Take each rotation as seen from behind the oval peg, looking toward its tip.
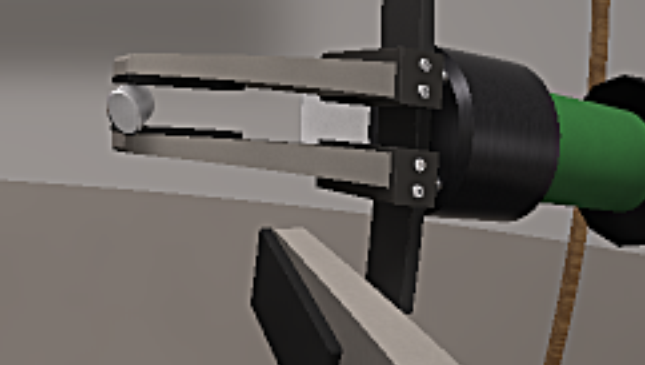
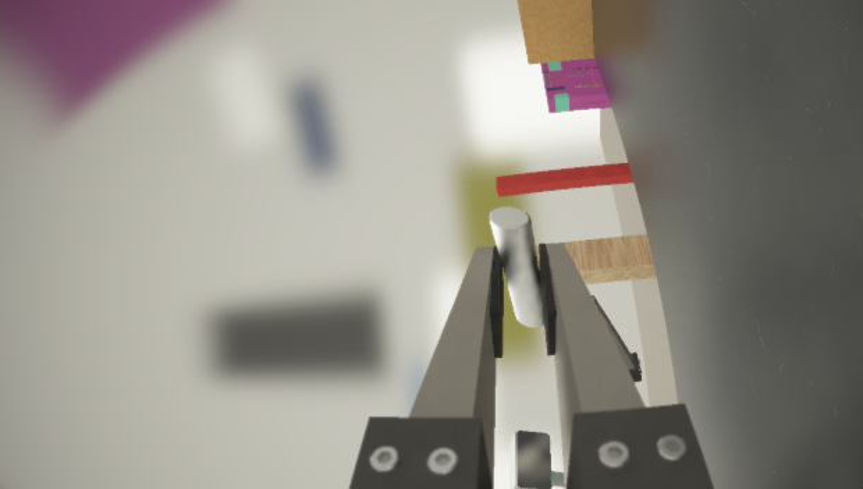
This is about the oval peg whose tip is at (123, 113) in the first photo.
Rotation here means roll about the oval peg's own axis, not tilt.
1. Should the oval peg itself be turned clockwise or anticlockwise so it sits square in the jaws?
Anticlockwise
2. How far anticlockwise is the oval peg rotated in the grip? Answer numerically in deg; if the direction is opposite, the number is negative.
-26
